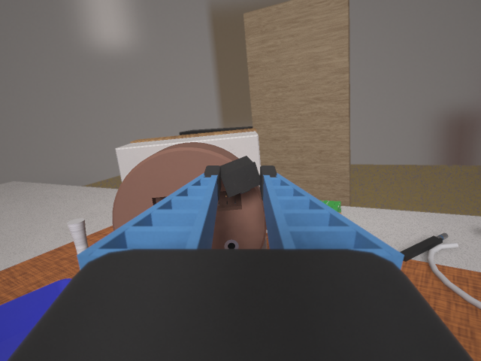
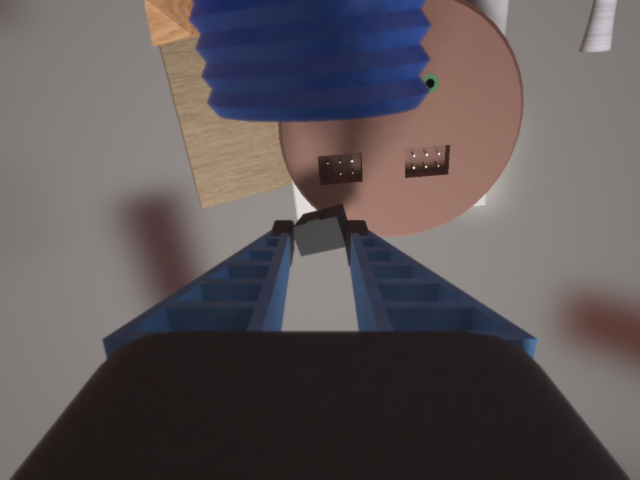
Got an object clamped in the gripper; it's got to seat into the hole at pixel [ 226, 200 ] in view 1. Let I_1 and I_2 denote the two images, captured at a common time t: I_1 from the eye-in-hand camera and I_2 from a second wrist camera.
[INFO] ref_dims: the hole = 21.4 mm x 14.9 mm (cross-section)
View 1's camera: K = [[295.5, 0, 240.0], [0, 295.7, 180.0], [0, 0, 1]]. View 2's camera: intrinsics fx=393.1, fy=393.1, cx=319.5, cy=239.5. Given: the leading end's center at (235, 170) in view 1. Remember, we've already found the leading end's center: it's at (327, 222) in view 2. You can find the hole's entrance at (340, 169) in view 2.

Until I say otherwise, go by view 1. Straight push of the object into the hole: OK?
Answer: Not yet. Tilt the object's tail end 12 degrees to the left and 5 degrees toward the top of the picture, pivoting on its leading end. Twist it 14 degrees clockwise, as seen from its tail end. Shift the object 6.3 mm to the left and 24.1 mm toward the bottom of the picture. Then slide it straight in.

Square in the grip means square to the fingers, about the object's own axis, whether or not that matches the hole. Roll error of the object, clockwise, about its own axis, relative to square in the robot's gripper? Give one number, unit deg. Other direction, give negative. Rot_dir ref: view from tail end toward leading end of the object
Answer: -18

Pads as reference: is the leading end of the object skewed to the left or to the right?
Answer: left

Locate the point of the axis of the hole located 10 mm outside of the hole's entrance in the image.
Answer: (226, 205)

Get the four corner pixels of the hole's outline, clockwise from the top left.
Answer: (210, 192), (240, 189), (242, 209), (212, 211)

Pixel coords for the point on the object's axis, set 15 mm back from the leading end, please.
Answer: (240, 177)

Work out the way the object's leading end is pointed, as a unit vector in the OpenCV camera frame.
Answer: [-0.23, -0.31, 0.92]

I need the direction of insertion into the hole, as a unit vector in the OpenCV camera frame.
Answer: [-0.01, -0.24, 0.97]

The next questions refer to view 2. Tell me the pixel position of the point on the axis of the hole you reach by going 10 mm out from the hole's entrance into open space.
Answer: (341, 176)

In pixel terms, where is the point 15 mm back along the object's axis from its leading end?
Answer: (320, 233)

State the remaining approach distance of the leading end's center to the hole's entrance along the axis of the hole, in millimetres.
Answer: 10.1 mm

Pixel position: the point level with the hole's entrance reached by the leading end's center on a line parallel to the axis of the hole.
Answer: (327, 213)

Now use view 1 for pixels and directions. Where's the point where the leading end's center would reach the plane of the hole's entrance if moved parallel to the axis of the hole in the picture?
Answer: (235, 168)
